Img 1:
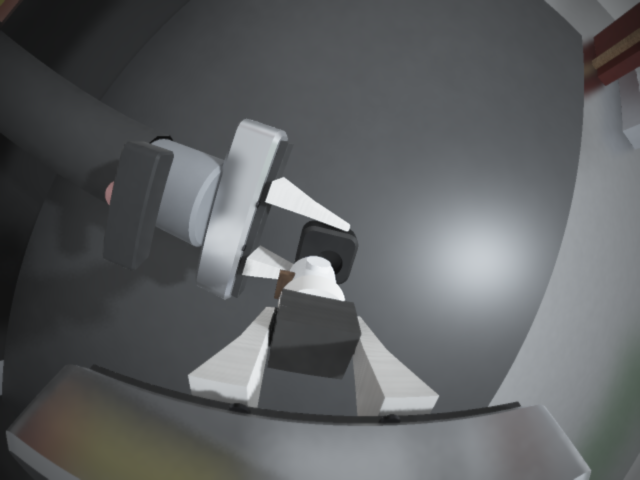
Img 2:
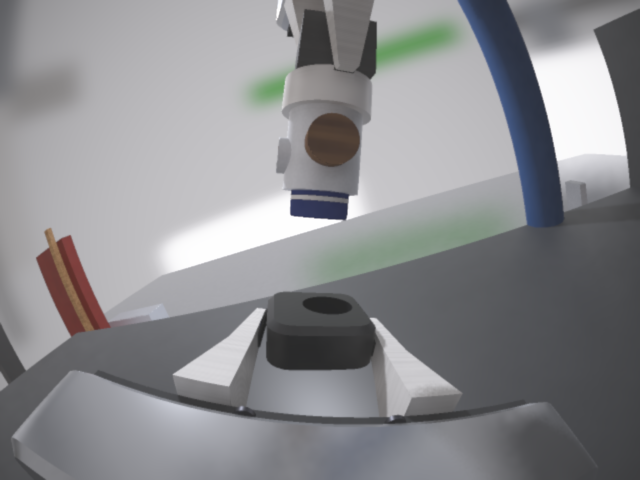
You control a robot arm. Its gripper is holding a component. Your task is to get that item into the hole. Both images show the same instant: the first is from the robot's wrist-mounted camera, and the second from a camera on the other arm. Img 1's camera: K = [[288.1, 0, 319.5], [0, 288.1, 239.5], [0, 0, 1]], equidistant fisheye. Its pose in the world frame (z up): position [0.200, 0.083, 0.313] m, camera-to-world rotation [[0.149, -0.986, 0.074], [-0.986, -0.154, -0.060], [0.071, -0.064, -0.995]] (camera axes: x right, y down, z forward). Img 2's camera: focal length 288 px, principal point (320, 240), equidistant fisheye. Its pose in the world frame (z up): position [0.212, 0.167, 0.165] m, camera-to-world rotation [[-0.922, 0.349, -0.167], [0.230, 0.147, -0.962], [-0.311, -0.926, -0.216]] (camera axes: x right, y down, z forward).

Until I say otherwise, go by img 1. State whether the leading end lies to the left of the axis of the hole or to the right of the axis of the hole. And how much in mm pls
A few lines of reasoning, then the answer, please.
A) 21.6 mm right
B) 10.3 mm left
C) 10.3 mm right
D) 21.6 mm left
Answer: Leading end at (311, 271), hole at (328, 263)
Gap along the axis ≈ 34.5 mm
Pushed straight in, it lands at (312, 248)
Its miss has a component of 15.2 px left
Scale that way ≈ 1.48 px/mm
Offset = 15.2 / 1.48 = 10.3 mm
So: B

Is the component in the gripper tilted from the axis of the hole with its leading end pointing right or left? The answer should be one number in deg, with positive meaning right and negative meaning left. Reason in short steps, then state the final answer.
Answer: Leading end at (311, 271)
50 mm back along its center line: (312, 324)
If it were straight, that would be at (308, 324)
The difference has a component of 3.2 px right
At about 2.47 px/mm, that's 3.2 / 2.47 = 1.3 mm
Its rear end leans asin(1.3 / 50) = 1° that way, so its leading end points left
So: -1

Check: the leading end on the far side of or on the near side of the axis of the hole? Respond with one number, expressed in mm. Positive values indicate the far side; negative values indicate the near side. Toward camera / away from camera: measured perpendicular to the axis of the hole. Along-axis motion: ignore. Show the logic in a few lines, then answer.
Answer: Img 1: leading end at (311, 271), hole at (328, 263)
Img 2: leading end at (318, 218), hole at (327, 304)
Let g be the gap along the axis, d the offset away from img 1's camera, and s the offset to the right in img 1
s ≈ -10.3 mm
In img 1 it looks 3.2 mm out along the axis: 0.41 g + 0.91 d + 0.06 s = 3.2
In img 2 it looks 27.4 mm out along the axis: 0.94 g + 0.16 d + 0.31 s = 27.4
Solving: g = 34.5 mm, d = -11.3 mm
So: -11.3

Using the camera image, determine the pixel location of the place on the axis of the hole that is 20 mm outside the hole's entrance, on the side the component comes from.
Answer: (329, 277)

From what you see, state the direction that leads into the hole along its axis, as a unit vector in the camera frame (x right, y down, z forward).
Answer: [0.00, -0.33, 0.94]

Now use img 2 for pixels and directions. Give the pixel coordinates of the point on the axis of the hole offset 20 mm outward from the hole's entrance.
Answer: (332, 255)

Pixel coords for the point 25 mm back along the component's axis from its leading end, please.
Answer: (324, 142)

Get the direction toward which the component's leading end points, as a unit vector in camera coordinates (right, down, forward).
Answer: [-0.08, 0.99, 0.11]

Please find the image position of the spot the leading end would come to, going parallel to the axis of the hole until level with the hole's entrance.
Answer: (310, 317)
